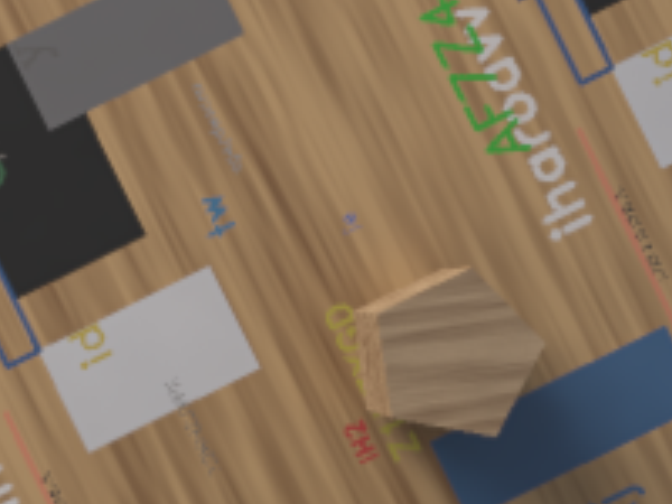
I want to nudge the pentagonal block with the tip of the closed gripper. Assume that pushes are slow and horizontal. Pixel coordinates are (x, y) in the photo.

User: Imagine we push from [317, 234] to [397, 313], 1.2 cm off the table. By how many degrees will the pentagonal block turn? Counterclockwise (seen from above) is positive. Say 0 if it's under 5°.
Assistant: 0
